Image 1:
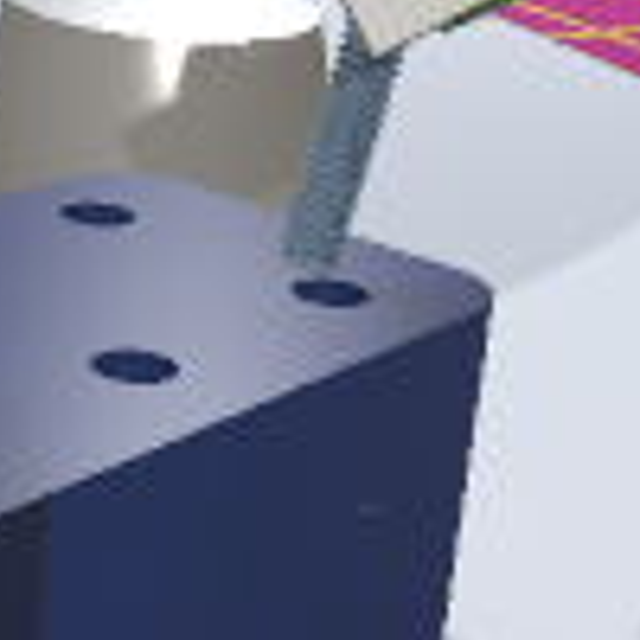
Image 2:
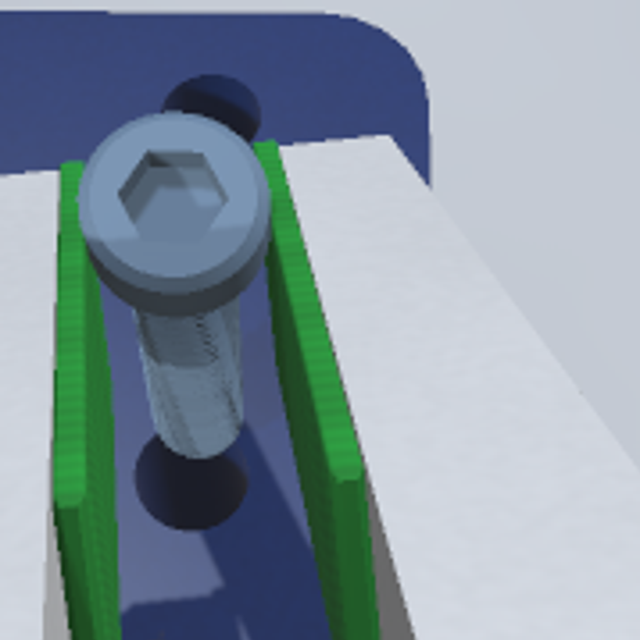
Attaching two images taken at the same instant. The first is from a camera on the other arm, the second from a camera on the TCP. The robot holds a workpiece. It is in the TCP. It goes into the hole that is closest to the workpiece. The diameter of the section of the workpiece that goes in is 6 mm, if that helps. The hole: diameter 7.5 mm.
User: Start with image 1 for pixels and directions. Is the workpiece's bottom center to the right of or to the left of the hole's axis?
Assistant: left
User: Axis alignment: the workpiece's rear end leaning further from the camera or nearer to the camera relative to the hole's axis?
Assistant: nearer
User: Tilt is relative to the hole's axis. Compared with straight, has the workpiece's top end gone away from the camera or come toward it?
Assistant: Toward
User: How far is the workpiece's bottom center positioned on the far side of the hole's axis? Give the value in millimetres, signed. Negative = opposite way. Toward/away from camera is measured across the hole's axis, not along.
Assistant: 2.2
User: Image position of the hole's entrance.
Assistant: [330, 292]
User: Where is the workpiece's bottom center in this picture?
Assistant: [308, 257]
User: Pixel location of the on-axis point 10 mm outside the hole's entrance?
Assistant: [342, 187]
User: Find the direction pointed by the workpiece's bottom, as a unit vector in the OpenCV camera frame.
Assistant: [-0.26, 0.85, 0.45]
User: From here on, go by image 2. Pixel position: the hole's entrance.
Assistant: [191, 475]
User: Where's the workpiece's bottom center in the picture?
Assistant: [198, 414]
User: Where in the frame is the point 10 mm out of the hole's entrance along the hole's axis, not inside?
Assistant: [179, 409]
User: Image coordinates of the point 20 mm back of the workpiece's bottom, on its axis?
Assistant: [187, 323]
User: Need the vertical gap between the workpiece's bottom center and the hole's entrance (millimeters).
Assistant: 2.4
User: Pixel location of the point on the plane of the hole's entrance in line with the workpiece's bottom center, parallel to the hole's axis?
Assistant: [201, 430]
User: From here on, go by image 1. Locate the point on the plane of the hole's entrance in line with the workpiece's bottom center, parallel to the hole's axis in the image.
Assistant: [305, 282]
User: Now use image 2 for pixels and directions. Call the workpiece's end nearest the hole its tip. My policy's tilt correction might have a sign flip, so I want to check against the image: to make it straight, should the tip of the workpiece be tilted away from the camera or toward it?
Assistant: The tip should be tilted toward the camera.
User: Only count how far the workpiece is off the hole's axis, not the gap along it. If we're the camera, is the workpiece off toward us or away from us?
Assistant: away from us
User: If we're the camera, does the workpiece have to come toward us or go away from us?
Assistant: toward us
